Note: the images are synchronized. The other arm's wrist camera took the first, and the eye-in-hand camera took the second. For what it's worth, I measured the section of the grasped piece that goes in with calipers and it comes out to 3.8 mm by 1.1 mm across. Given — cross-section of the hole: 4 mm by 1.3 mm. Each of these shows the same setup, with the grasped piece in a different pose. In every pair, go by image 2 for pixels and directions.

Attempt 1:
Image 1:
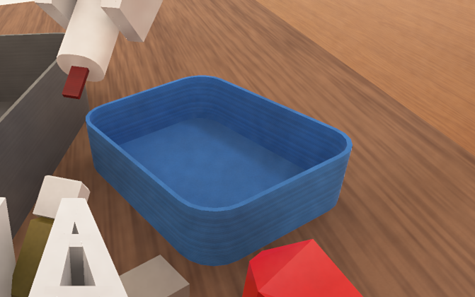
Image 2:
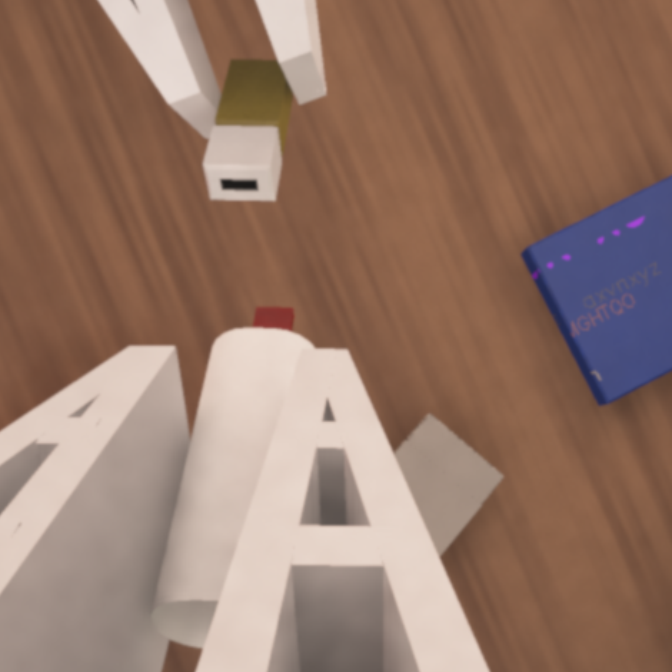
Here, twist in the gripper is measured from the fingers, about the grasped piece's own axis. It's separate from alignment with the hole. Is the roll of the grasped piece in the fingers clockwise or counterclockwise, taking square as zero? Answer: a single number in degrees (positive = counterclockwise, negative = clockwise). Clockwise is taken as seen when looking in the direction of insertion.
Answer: 0
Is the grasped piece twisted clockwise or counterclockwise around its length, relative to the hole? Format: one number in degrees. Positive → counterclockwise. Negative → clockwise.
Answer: 0
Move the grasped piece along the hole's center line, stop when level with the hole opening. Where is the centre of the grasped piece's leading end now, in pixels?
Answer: (292, 195)

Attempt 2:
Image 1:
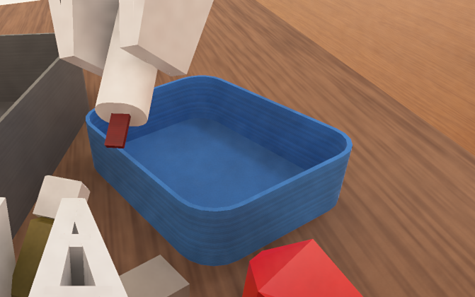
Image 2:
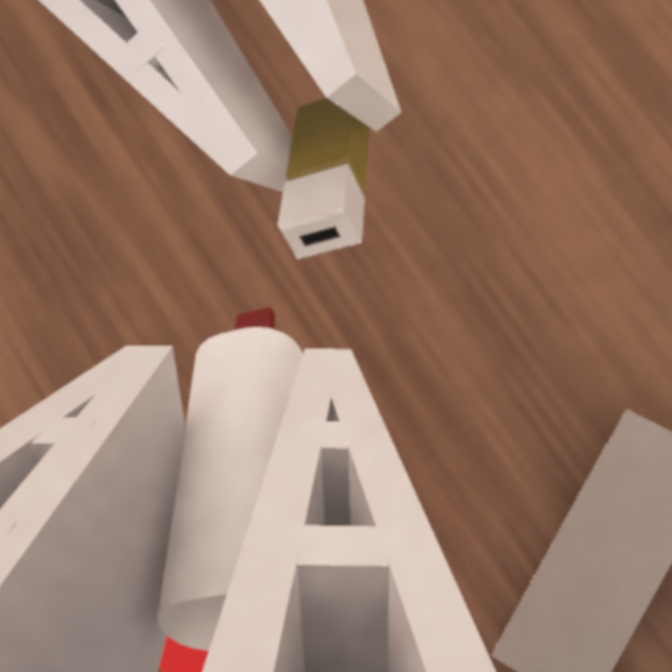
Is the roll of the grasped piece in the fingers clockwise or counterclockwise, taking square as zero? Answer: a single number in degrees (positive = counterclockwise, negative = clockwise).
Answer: +16
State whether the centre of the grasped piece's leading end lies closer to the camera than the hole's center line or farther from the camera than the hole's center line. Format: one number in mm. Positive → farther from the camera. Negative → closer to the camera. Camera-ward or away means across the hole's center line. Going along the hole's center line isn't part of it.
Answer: +4.0
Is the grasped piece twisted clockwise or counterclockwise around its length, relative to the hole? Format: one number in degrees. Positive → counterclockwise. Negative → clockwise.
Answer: -4
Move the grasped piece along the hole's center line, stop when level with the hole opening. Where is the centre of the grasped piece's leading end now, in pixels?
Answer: (266, 256)

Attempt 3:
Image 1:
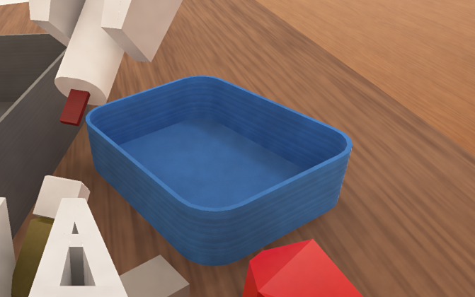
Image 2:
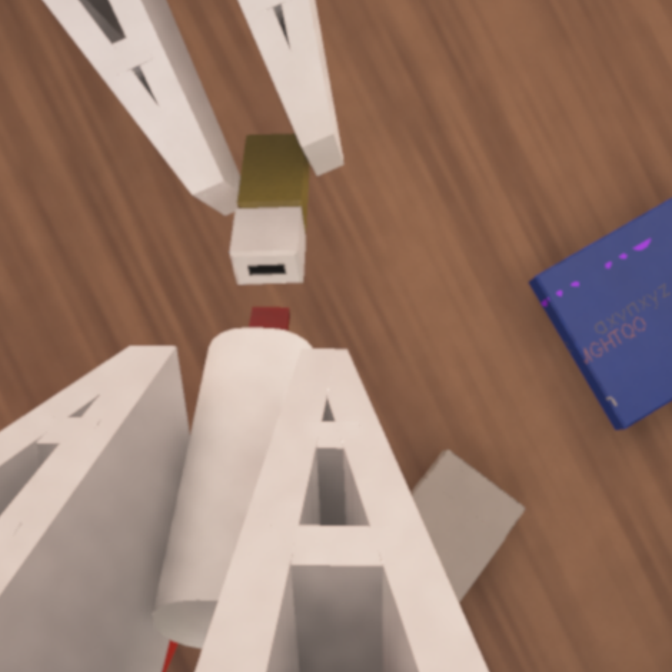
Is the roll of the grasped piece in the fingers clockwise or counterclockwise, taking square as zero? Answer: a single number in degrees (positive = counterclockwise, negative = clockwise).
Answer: 0
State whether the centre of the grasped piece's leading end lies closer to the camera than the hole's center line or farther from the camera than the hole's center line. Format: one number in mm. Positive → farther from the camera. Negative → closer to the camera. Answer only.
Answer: -4.1
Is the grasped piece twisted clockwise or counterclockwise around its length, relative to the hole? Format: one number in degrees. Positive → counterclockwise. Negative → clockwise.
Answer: -2
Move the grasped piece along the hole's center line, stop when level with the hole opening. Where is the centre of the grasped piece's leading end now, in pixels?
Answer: (277, 243)
